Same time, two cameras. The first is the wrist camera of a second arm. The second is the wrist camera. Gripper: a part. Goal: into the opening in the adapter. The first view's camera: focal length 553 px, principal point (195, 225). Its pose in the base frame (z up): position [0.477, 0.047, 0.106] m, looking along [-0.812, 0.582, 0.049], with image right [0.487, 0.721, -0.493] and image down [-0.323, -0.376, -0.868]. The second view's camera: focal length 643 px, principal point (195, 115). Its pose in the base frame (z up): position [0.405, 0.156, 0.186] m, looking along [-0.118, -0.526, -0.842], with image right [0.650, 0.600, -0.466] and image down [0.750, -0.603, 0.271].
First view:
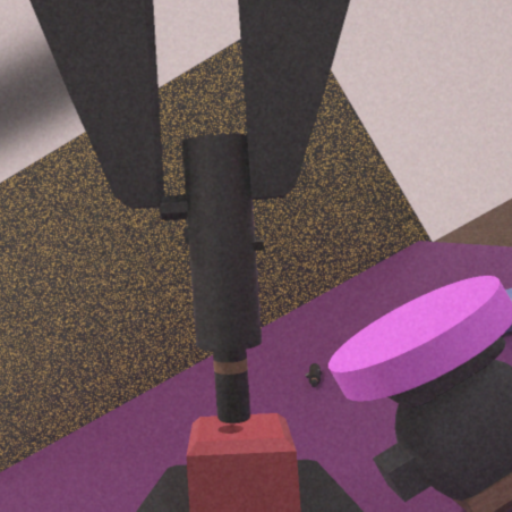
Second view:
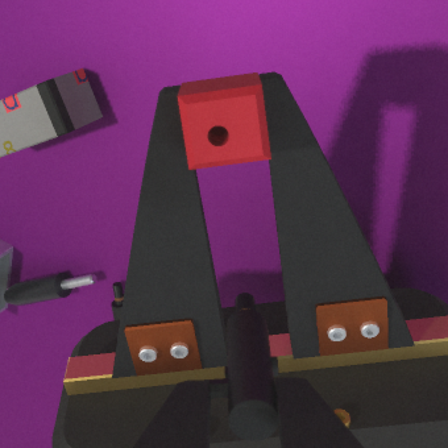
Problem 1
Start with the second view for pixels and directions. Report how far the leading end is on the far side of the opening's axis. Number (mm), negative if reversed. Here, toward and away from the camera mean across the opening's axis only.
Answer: 29.4

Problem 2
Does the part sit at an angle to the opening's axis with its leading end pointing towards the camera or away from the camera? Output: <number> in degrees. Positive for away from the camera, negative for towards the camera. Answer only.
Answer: -4

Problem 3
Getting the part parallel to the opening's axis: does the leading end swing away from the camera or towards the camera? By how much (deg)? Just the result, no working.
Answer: away, 4°

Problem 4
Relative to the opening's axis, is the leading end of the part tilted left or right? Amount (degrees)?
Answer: 0°

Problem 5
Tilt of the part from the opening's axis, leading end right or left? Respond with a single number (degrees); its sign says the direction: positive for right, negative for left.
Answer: 0
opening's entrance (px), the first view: (230, 429)
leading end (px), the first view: (234, 417)
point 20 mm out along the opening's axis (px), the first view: (222, 305)
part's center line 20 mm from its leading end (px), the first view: (221, 235)
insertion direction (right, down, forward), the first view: [0.07, 1.00, -0.03]
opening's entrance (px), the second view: (218, 136)
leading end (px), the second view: (244, 300)
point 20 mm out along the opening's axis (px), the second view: (217, 167)
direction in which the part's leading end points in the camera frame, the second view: [0.03, -0.29, 0.96]
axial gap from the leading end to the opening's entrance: 11.0 mm
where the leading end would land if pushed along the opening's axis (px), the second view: (242, 273)

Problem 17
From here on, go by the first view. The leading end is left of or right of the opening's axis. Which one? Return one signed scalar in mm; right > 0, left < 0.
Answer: 0.6

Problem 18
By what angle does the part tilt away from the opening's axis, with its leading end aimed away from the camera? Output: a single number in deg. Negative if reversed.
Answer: 4
